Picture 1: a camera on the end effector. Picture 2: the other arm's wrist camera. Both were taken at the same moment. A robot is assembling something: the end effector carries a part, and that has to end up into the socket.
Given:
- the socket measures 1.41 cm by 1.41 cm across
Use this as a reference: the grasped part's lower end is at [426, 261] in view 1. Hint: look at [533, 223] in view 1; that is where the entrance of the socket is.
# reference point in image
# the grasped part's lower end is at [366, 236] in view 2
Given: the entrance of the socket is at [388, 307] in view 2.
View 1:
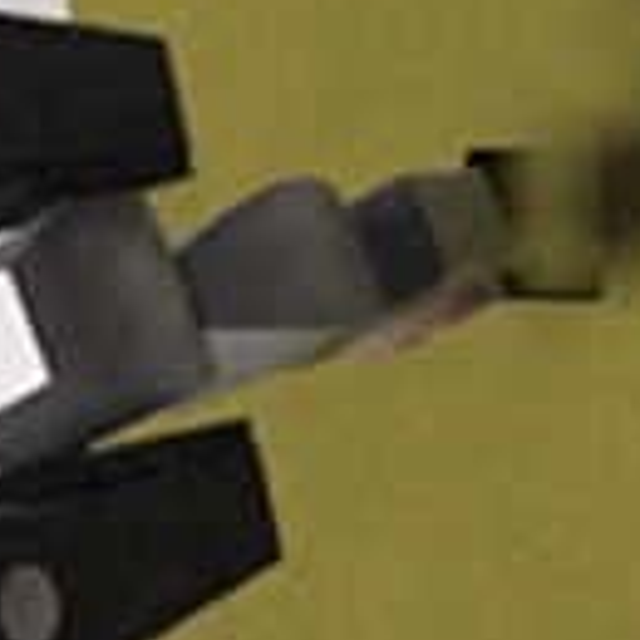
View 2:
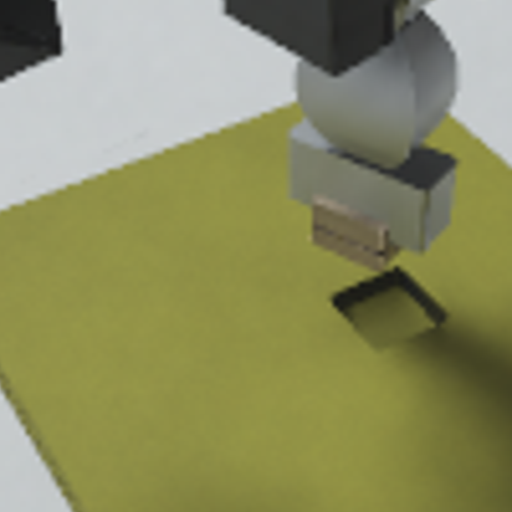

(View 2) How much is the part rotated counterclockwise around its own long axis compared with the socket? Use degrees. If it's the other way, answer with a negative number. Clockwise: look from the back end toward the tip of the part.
25
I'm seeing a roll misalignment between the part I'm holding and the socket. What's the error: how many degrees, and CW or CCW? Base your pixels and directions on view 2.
25° CCW
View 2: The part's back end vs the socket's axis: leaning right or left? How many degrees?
Right, 1°
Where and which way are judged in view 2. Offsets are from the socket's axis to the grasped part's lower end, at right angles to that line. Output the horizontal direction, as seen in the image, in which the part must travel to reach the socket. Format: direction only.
right
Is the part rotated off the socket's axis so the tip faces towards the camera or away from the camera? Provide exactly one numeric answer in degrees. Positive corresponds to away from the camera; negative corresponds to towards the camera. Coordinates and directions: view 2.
-1
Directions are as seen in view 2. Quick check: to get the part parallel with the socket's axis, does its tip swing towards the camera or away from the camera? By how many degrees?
Away, 1°
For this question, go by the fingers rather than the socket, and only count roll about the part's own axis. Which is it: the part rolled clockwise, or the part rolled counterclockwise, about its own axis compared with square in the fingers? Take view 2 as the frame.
Counterclockwise
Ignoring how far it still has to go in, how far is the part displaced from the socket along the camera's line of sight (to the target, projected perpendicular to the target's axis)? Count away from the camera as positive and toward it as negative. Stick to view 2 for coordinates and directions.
+2 mm
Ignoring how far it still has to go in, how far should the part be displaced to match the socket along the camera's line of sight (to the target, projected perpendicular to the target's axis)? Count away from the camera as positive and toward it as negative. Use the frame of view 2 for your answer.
-2 mm
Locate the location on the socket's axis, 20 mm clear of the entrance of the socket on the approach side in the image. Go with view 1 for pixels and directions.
[421, 249]
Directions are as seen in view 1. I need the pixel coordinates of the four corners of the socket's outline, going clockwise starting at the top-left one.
[463, 146], [600, 146], [606, 303], [469, 297]
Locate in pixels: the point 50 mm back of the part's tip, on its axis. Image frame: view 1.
[40, 337]
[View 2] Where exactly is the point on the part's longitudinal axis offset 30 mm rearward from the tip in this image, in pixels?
[377, 67]
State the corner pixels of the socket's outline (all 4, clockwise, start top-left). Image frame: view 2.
[325, 296], [400, 264], [452, 318], [375, 353]
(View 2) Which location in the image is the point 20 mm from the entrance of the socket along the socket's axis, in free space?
[394, 209]
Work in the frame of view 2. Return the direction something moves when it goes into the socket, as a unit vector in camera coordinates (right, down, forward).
[0.03, 0.71, 0.71]
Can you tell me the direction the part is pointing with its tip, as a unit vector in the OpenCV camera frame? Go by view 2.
[0.01, 0.72, 0.70]
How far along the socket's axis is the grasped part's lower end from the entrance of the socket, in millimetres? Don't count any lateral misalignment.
13 mm
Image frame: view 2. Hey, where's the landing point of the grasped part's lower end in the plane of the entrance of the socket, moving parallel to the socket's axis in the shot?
[363, 296]
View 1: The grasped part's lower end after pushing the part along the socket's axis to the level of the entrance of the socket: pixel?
[496, 244]
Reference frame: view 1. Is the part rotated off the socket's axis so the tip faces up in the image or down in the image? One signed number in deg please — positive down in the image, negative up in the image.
1
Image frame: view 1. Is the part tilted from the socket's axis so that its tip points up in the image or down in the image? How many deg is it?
Down, 1°
